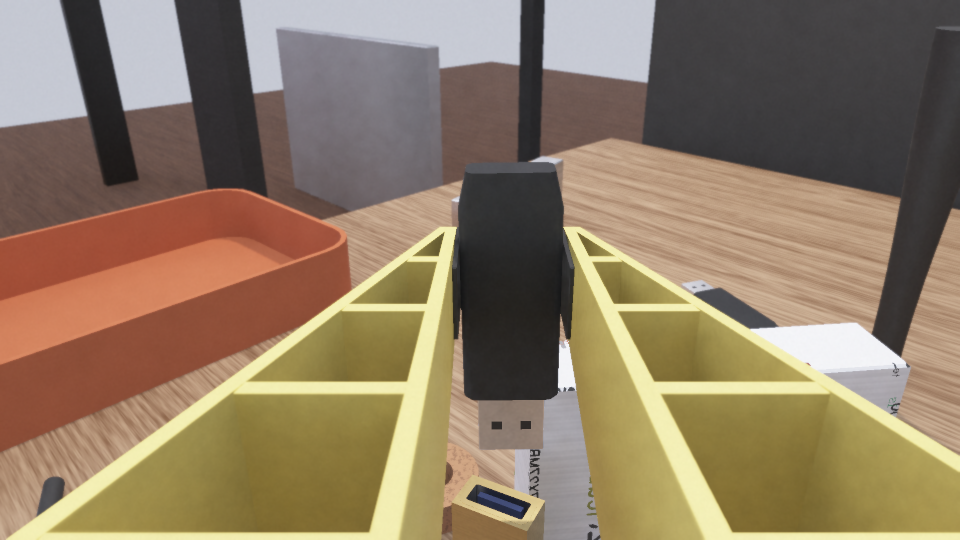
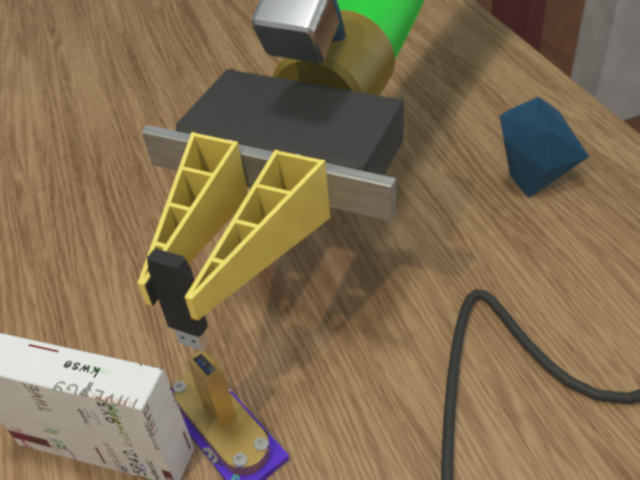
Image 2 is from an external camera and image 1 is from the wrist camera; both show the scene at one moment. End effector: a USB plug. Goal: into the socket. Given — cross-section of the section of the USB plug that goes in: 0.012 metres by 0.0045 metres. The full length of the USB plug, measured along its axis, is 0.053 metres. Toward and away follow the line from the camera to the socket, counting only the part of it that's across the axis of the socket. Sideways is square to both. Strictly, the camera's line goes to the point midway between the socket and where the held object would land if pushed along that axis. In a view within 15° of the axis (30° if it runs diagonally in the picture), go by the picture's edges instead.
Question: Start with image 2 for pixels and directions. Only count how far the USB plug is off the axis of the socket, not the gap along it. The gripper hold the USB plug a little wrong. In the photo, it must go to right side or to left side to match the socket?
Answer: Right side
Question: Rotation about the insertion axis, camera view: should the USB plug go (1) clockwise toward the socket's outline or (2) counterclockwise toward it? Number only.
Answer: 1
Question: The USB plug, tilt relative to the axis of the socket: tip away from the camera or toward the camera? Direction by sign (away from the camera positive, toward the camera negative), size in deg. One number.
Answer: 0.9
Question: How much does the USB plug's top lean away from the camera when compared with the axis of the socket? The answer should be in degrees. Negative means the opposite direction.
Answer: -0.9
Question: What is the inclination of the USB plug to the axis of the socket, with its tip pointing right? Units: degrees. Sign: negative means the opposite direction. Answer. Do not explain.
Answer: -0.2
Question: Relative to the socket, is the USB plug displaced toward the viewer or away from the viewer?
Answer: Away from the viewer
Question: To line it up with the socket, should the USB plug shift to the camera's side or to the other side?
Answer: the camera's side
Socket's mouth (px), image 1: (498, 501)
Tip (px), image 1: (510, 442)
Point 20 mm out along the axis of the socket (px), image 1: (499, 418)
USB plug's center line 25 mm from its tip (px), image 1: (510, 326)
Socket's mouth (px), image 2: (204, 364)
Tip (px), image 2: (193, 343)
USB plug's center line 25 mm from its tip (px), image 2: (181, 306)
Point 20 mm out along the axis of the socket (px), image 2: (195, 336)
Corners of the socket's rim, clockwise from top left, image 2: (192, 358), (201, 353), (216, 369), (207, 376)
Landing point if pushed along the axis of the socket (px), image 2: (200, 363)
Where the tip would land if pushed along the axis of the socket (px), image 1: (509, 500)
